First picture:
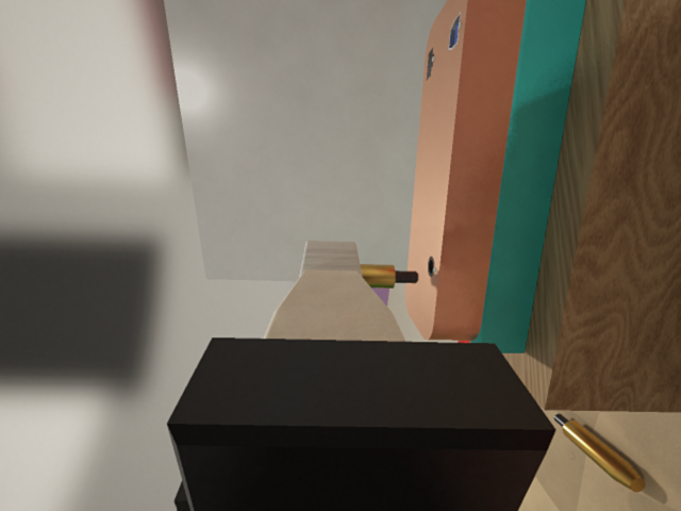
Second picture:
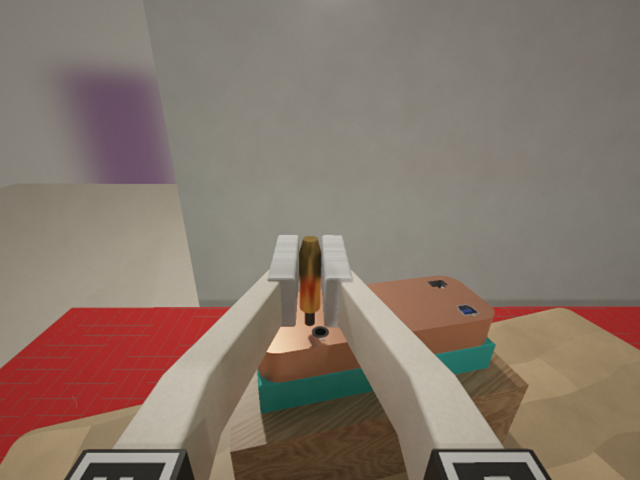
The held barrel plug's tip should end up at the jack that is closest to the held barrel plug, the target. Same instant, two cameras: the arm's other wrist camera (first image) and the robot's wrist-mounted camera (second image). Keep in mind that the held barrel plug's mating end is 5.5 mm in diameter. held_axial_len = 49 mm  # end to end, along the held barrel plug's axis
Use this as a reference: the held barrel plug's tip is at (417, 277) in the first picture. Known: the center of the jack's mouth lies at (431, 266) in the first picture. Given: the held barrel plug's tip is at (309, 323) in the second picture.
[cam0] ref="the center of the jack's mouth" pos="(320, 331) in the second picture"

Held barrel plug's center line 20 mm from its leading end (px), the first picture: (372, 276)
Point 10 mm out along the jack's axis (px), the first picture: (408, 266)
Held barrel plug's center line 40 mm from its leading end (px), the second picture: (310, 255)
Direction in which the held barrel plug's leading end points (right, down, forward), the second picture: [-0.01, 0.91, 0.42]
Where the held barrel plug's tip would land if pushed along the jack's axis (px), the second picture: (309, 331)
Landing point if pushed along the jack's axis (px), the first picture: (428, 277)
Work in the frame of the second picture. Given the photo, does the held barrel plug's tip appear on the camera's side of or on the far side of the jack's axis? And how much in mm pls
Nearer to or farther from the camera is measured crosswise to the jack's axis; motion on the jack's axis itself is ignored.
0 mm
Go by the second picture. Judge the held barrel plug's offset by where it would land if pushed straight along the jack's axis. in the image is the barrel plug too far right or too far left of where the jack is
too far left
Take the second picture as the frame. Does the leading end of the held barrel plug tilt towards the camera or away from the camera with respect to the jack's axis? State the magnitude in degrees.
0 degrees
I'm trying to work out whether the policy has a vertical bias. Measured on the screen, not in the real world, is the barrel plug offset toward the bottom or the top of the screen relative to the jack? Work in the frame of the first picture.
Bottom
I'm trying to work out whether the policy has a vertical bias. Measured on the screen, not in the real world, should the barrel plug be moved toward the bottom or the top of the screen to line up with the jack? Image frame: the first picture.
Top
